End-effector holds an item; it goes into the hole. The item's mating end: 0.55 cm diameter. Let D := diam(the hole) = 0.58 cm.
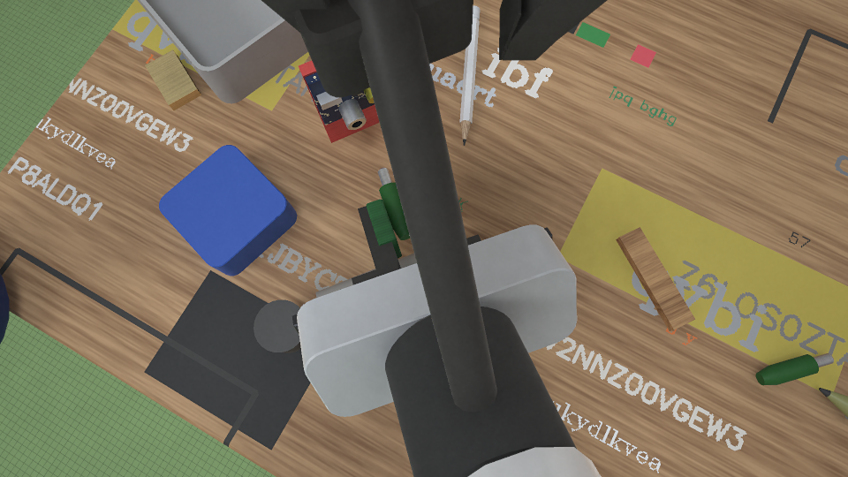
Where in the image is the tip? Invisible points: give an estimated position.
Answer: [382, 169]
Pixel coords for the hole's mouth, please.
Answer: [357, 124]
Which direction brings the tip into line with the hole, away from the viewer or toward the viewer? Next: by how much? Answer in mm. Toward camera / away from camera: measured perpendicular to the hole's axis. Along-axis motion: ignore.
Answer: Toward, 2.2 mm
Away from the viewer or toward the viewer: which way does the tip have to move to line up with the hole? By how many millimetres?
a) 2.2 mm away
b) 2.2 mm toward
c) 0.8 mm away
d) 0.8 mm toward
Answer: b
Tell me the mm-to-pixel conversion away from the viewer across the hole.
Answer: 0.9
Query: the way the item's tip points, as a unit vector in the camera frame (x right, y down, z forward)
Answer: [-0.33, -0.88, 0.34]
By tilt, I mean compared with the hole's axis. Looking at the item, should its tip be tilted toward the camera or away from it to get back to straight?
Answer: toward
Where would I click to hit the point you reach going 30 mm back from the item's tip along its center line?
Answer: [400, 220]
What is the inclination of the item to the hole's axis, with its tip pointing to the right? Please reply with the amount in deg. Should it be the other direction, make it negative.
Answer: 5
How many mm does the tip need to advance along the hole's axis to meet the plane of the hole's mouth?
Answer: 27.8 mm
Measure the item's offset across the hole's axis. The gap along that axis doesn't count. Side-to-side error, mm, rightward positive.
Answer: 1.7 mm
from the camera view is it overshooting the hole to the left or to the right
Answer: to the right
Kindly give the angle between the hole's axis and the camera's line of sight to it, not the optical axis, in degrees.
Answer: 63 deg
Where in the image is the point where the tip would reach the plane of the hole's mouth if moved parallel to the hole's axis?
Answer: [360, 124]
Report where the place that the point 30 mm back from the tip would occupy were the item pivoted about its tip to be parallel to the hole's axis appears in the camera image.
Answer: [406, 220]
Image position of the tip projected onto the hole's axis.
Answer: [378, 169]
